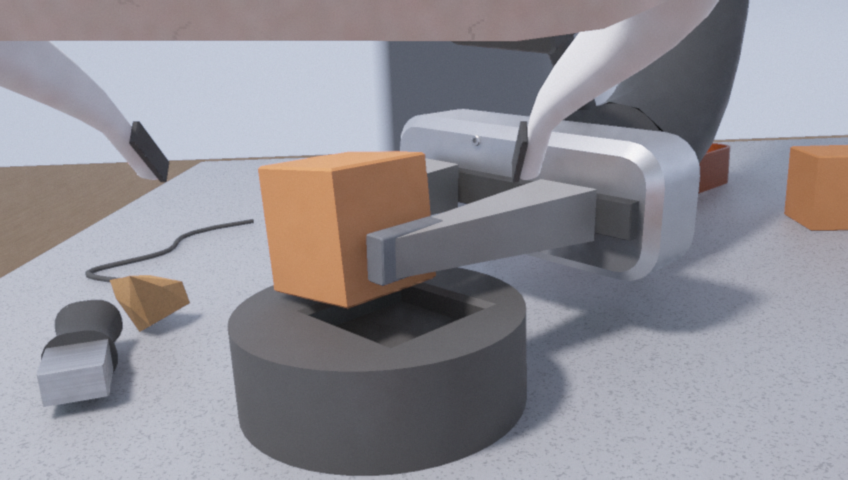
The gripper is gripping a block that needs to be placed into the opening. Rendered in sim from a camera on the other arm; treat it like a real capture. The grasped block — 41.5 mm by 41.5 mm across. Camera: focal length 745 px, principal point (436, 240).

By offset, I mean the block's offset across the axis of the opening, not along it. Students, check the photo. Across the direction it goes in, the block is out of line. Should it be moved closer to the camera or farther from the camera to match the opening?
Closer
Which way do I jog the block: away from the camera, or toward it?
toward
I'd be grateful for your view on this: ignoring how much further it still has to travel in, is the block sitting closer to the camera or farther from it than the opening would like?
farther
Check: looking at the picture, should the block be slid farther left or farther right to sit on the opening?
Farther right
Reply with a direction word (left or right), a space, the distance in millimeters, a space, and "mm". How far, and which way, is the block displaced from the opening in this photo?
left 13.9 mm
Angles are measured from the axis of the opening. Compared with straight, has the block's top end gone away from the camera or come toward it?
Away
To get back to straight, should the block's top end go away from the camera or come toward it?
Toward
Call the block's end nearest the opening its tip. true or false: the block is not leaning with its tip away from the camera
true
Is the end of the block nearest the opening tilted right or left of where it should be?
right
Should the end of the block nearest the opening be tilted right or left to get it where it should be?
left
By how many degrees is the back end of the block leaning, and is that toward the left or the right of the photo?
3°, toward the left.
